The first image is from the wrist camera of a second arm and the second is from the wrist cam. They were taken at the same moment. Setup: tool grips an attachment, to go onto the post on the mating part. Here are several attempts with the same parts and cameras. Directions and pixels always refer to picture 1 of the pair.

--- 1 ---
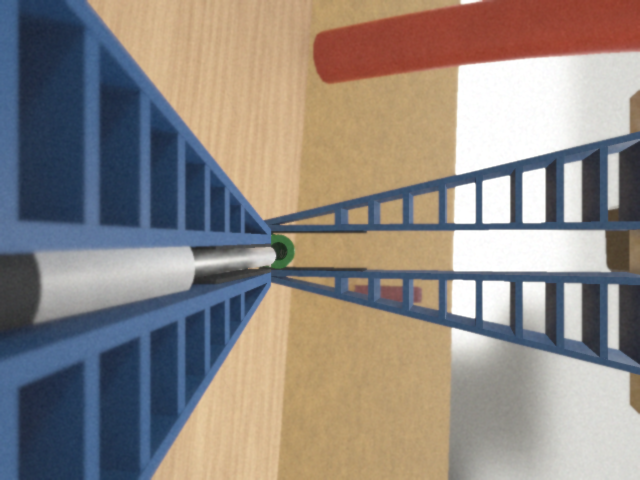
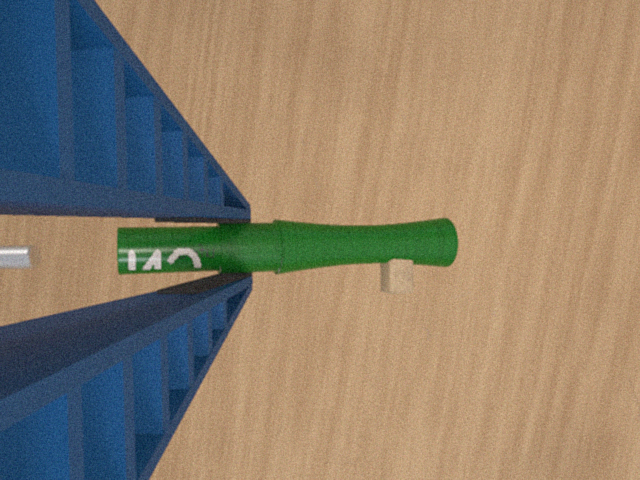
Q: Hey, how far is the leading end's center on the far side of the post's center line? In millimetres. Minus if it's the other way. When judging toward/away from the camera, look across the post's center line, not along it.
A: 1
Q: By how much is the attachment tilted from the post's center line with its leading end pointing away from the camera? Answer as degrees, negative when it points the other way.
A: -22
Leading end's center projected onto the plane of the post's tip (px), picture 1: [262, 252]

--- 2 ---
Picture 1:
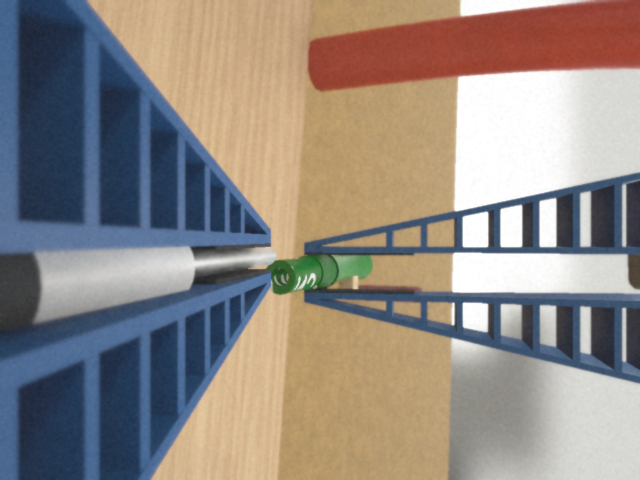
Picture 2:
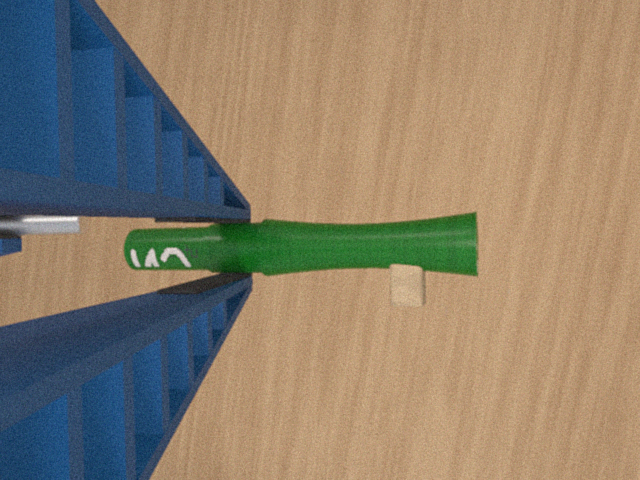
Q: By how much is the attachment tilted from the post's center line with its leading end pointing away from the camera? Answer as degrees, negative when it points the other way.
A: 10
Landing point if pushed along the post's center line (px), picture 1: [267, 280]

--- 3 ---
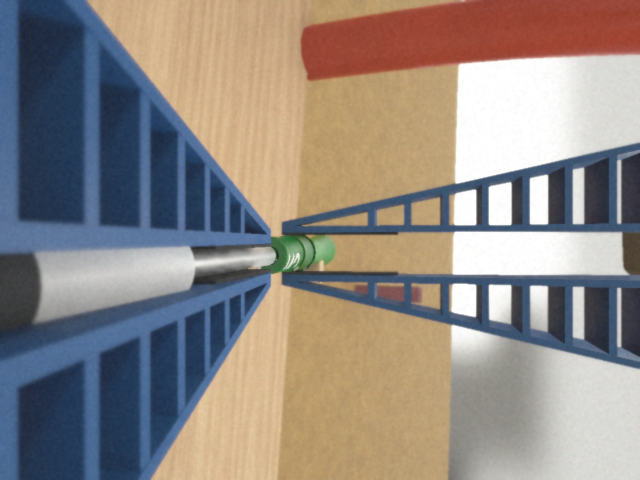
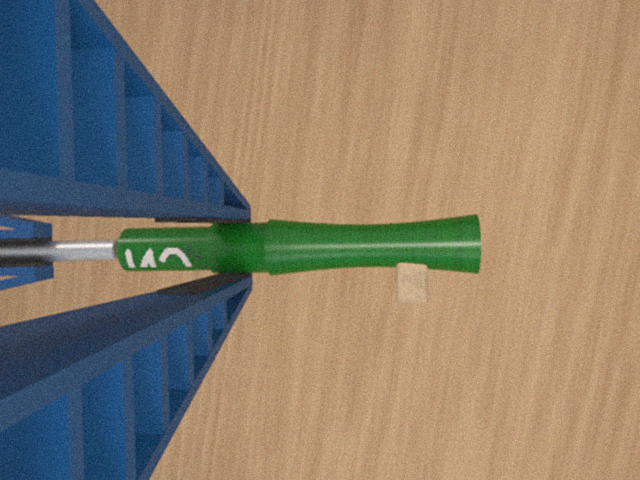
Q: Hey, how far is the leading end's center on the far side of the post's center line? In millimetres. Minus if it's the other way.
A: 0
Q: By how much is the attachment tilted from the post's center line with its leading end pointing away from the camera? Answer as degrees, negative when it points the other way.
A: 0
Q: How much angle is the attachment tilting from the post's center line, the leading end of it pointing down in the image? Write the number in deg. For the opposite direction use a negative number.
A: 0
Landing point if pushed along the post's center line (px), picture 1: [266, 255]

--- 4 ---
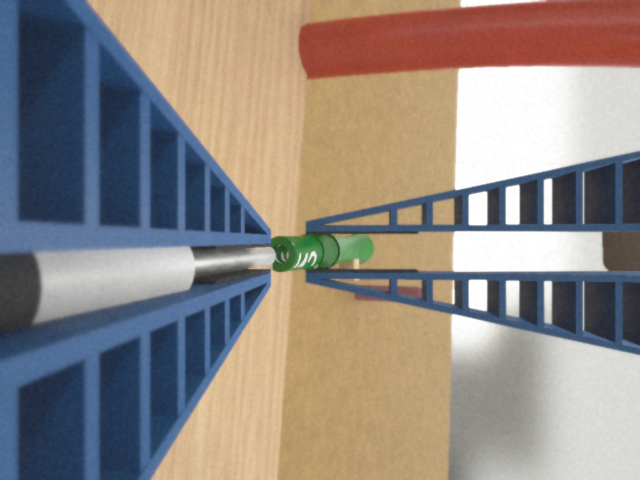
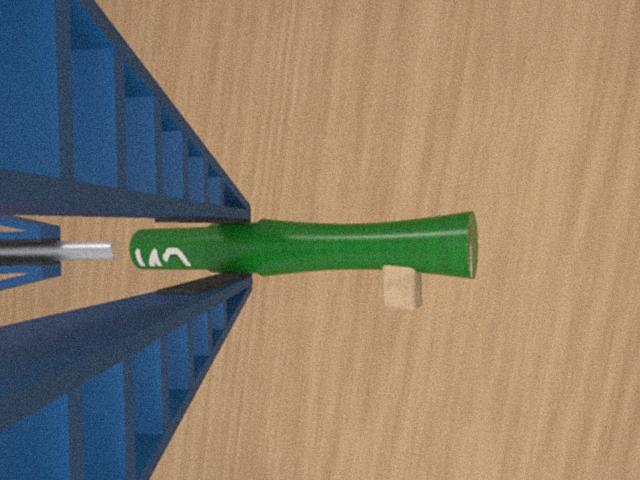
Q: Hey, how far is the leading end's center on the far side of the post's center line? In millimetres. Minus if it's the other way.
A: -1
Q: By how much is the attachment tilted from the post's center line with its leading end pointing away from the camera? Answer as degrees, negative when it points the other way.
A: 10
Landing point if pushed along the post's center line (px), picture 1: [271, 254]

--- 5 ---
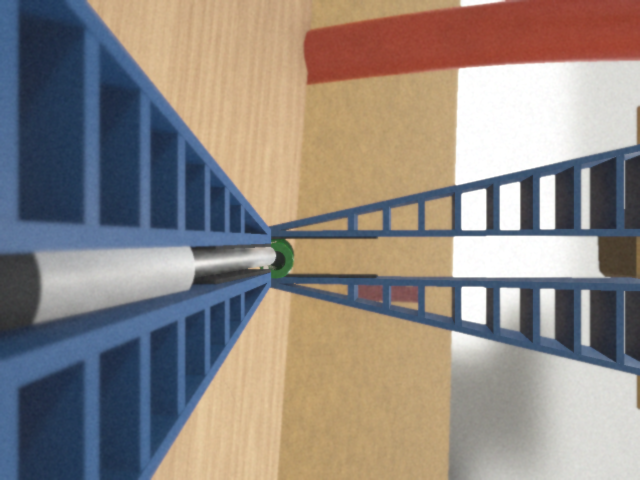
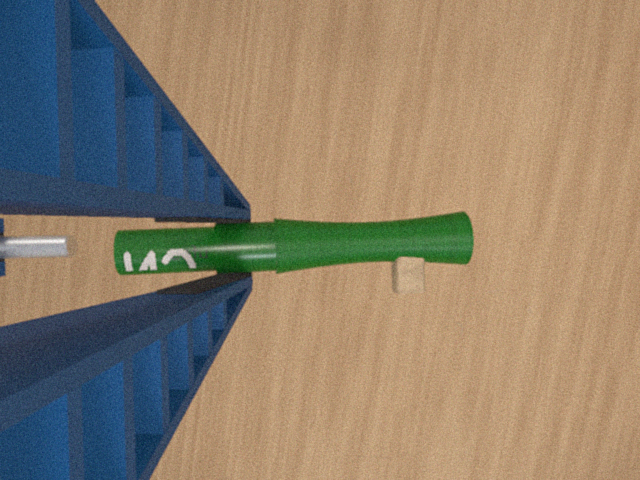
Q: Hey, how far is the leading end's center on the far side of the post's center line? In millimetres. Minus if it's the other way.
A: 1
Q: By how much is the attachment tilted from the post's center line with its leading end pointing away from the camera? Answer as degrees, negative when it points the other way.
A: -14
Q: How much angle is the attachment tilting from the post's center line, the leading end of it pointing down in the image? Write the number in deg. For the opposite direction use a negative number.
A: 3
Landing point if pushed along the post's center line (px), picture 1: [265, 262]
